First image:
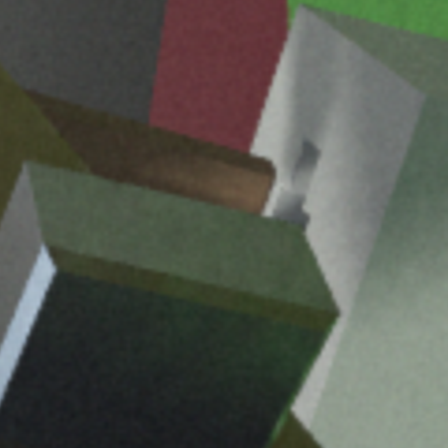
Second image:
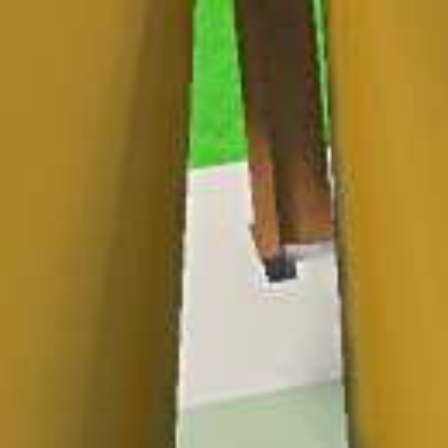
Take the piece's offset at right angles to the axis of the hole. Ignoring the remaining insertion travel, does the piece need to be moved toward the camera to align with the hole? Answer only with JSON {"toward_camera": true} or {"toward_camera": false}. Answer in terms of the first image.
{"toward_camera": false}

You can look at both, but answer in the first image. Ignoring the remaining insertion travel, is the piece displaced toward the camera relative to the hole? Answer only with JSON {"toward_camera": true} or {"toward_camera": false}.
{"toward_camera": true}

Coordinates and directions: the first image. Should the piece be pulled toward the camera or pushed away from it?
pushed

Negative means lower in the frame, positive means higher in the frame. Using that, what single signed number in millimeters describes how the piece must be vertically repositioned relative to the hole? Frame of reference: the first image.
+2 mm

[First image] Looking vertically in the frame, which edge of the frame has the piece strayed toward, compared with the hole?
The bottom edge

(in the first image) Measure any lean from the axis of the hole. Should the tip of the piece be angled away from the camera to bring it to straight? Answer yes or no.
yes

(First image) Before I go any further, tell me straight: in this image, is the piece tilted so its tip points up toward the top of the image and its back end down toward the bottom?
No

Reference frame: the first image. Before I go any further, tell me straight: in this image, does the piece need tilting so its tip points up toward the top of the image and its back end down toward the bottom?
Yes
